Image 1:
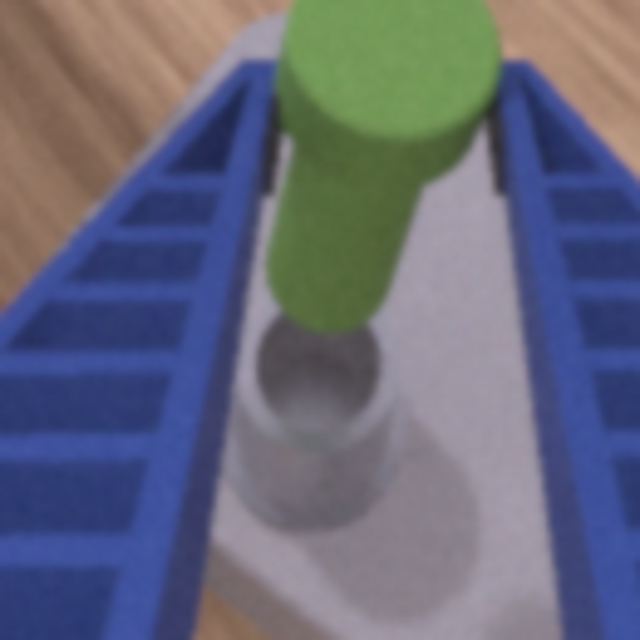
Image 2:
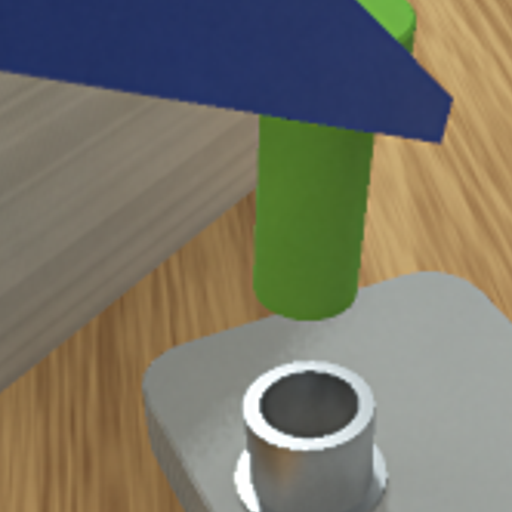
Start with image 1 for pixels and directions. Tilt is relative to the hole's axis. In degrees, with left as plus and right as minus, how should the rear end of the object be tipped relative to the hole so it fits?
+5°
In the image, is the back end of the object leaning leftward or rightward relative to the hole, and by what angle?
Rightward, 5°
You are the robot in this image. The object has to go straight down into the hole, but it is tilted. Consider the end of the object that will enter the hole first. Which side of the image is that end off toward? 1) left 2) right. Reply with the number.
1
